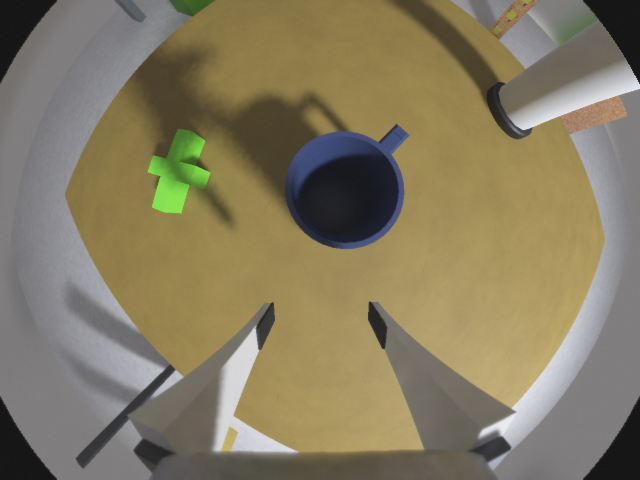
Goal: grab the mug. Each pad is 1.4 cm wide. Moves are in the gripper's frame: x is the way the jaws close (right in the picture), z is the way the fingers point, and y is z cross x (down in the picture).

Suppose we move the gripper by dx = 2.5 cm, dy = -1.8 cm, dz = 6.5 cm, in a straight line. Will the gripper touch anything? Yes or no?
No

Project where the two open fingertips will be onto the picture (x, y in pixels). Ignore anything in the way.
(312, 269) and (379, 268)

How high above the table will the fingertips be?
1.0 cm

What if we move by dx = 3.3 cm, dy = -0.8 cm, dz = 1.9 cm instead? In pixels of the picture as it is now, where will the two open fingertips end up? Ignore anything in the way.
(320, 293) and (402, 289)

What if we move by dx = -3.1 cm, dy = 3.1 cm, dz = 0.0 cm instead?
(239, 345) and (325, 349)
